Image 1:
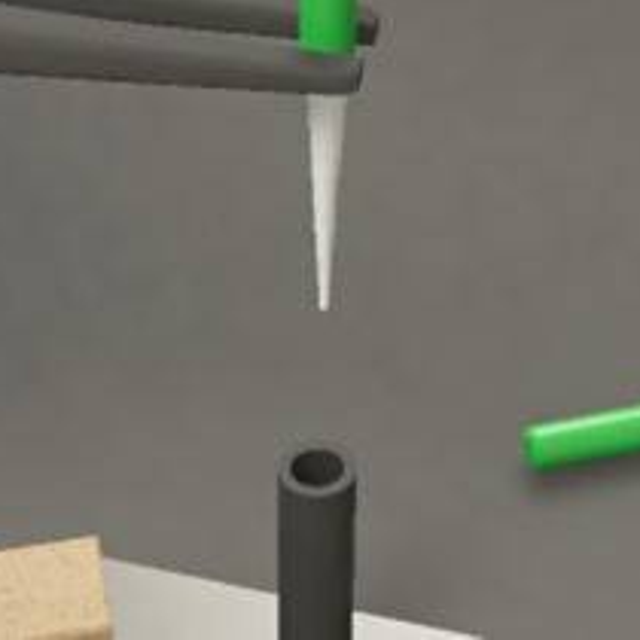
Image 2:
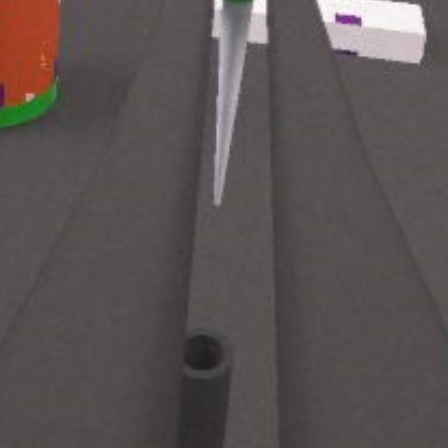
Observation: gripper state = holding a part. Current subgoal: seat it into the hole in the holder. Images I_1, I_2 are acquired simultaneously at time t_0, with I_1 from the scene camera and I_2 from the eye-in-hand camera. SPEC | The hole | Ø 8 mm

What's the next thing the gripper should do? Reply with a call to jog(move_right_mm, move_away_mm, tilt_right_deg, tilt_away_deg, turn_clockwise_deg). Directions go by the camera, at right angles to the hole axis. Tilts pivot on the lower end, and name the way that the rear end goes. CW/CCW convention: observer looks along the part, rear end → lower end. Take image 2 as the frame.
jog(0.0, -0.7, 0, 0, 0)
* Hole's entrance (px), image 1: [317, 467]
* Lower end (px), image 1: [324, 307]
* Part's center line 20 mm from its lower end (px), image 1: [325, 193]
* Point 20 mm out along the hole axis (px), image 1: [318, 362]
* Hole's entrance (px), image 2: [201, 352]
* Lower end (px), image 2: [217, 203]
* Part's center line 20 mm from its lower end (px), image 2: [227, 98]
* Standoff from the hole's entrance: 30.4 mm
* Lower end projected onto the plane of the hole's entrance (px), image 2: [202, 349]
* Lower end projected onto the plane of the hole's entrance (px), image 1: [321, 468]
